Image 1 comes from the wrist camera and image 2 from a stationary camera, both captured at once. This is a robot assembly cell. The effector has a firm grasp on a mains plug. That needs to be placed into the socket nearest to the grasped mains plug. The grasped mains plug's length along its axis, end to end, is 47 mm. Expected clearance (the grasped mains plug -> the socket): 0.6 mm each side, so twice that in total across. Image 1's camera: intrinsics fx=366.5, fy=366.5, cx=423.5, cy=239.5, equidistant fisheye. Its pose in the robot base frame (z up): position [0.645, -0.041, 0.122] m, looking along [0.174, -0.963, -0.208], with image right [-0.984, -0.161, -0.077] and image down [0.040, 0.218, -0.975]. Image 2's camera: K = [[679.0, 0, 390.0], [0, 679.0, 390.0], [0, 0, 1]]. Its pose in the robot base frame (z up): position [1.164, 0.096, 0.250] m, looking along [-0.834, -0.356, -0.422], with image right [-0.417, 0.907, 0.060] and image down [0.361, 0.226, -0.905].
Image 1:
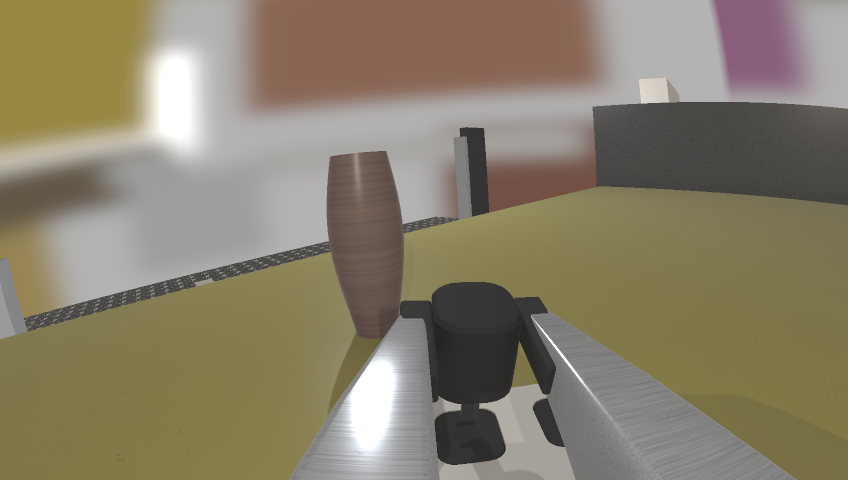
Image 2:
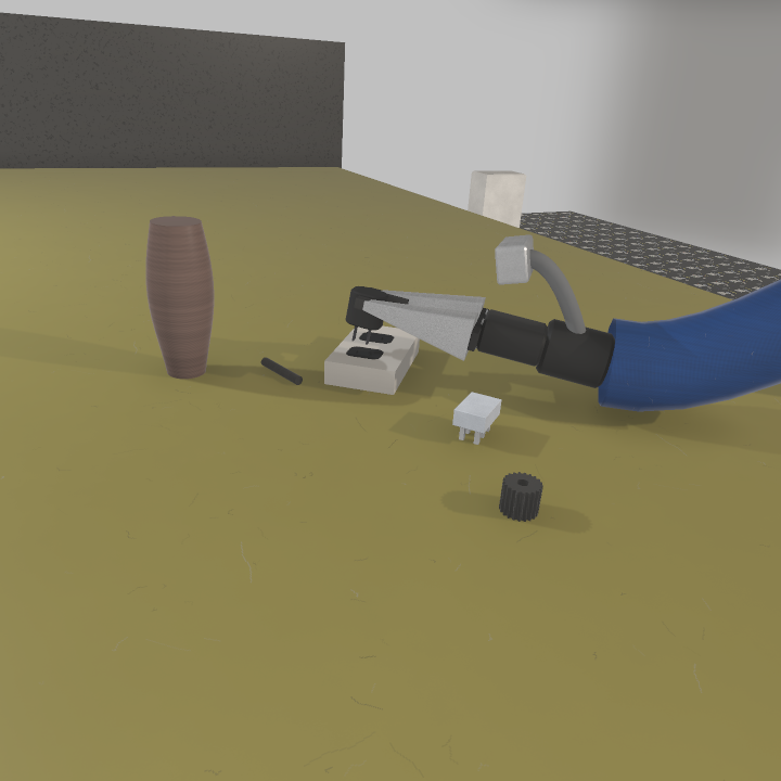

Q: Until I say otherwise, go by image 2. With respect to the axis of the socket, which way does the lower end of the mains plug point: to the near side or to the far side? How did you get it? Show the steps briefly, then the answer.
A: If it were straight, the mains plug would be seen about 69° from end-on
It's seen about 71° from end-on
Its top leans 71 - 69 = 2° to the far side, so its lower end points to the near side
=> near side
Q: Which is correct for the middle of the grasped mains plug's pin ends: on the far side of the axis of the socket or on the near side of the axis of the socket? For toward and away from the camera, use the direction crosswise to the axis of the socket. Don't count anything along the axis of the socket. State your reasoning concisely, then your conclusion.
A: Image 2: lower end at (360, 342), socket at (365, 352)
Image 1: lower end at (466, 408), socket at (468, 434)
Let g be the gap along the axis, d the offset away from image 2's camera, and s the offset to the right in image 2
s ≈ -4.6 mm
In image 2 it looks 9.3 mm out along the axis: 0.93 g + 0.37 d = 9.3
In image 1 it looks -0.4 mm across the axis (right is positive): 0.93 d + 0.37 s = -0.4
Solving: g = 9.4 mm, d = 1.4 mm
=> far side
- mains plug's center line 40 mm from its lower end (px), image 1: (474, 321)
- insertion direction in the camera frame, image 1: [0.08, 0.98, 0.21]
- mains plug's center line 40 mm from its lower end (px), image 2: (368, 299)
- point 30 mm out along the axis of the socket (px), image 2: (366, 321)
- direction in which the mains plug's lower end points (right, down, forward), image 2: [-0.20, 0.90, 0.38]
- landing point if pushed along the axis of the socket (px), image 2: (359, 351)
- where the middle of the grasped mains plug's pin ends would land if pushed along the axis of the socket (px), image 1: (467, 426)
